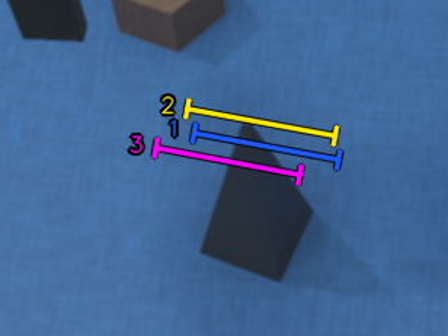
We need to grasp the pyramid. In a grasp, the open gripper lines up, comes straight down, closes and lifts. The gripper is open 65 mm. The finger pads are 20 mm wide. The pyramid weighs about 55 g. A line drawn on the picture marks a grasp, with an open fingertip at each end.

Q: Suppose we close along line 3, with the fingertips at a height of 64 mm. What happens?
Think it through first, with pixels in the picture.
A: Open fingertips: (155, 147) and (299, 174)
Way in: clear.
The fingers overlap it by 31 mm from their tips.
Width at the pads: 17 mm
Once gripped, the pads press on it about 10° from head-on.
Weight: about 55 g
Center of mass: (254, 206), 0 mm horizontally from the middle of where it's gripped
The pads can hold that.
Answer: It's held firmly, and lifts cleanly.
